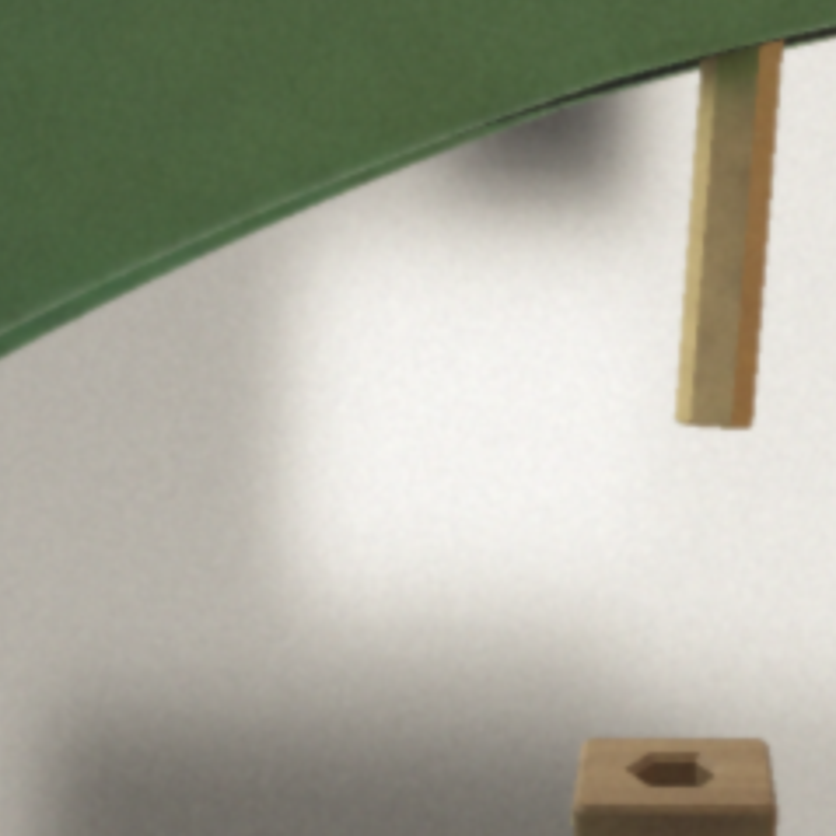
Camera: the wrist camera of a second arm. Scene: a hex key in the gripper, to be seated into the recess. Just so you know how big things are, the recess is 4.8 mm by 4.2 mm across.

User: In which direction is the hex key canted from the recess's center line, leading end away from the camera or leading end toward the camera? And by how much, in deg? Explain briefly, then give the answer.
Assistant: If it were straight, the hex key would be seen about 80° from end-on
It's seen about 88° from end-on
Its tail end leans 88 - 80 = 8° away from the camera, so its leading end points toward the camera
=> Toward, 8°
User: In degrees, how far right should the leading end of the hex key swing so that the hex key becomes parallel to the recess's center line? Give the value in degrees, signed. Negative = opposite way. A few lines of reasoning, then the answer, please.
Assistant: Leading end at (713, 427)
20 mm back along its center line: (741, 61)
If it were straight, that would be at (715, 53)
The difference has a component of 27.1 px right
At about 19.68 px/mm, that's 27.1 / 19.68 = 1.4 mm
Its tail end leans asin(1.4 / 20) = 4° that way, so its leading end points left
=> 4
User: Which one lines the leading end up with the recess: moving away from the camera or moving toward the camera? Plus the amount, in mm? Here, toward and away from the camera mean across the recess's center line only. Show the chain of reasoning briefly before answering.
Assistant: Leading end at (713, 427), recess at (675, 768)
Gap along the axis ≈ 19.9 mm
Pushed straight in, it lands at (710, 770)
Its miss has a component of 1.1 px toward the camera
Scale that way ≈ 6.81 px/mm
Offset = 1.1 / 6.81 = 0.2 mm
=> Away, 0.2 mm
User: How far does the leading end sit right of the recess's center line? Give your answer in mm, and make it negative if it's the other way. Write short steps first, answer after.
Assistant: Leading end at (713, 427), recess at (675, 768)
Gap along the axis ≈ 19.9 mm
Pushed straight in, it lands at (710, 770)
Its miss has a component of 35.1 px right
Scale that way ≈ 17.37 px/mm
Offset = 35.1 / 17.37 = 2.0 mm
=> 2.0
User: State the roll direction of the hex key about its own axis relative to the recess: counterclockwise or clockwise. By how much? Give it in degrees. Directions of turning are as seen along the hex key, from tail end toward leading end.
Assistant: Clockwise, 7°
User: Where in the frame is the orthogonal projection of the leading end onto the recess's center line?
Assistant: (675, 426)
